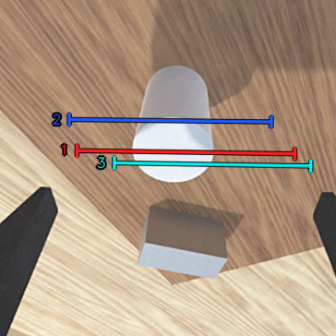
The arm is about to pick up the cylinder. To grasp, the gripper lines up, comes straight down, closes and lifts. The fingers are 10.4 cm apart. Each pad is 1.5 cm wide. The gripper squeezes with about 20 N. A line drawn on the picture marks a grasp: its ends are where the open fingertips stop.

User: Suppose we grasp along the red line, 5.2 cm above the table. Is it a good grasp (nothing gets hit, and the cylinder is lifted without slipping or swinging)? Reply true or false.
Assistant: true
